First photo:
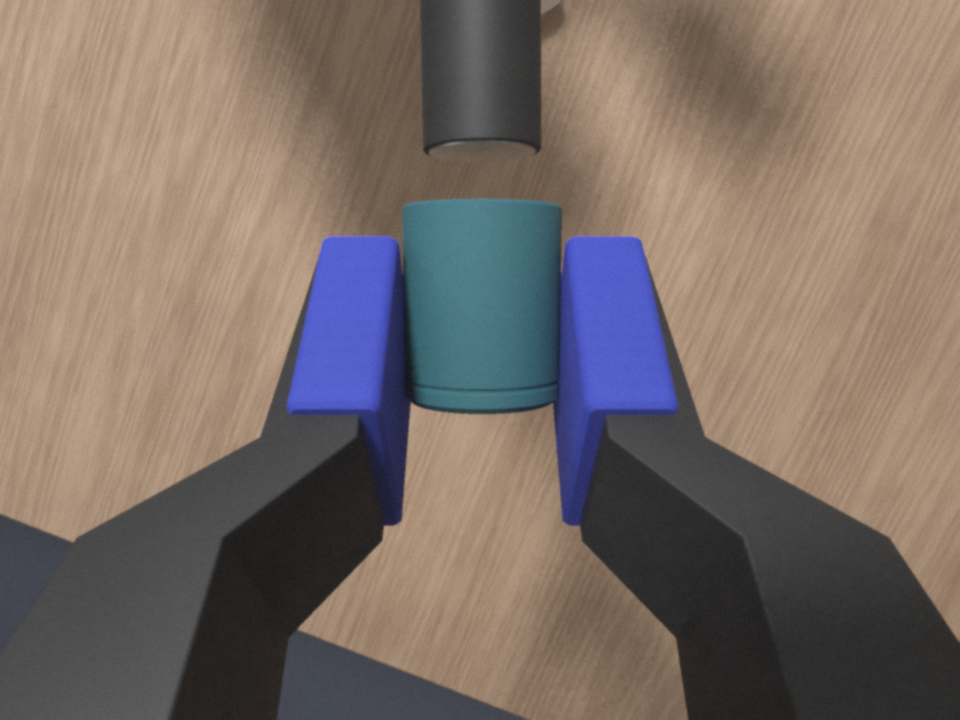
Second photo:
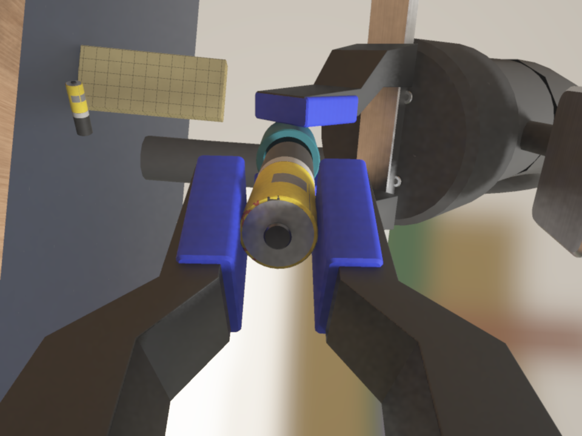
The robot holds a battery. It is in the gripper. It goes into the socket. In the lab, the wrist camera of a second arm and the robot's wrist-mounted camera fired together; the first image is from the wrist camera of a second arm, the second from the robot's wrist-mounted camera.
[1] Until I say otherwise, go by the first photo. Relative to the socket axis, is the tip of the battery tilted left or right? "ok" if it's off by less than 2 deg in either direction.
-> ok

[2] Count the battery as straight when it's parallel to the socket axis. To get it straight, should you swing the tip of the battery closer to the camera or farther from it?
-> farther
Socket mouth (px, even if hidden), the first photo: (482, 206)
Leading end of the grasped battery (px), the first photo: (482, 153)
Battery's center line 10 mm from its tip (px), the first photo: (481, 67)
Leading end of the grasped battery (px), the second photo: (288, 166)
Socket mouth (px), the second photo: (288, 161)
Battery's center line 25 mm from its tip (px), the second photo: (284, 192)
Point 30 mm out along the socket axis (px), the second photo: (286, 189)
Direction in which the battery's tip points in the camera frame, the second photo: [0.03, -0.36, 0.93]
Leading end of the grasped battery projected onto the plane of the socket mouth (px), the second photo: (288, 161)
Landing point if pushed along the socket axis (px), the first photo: (482, 205)
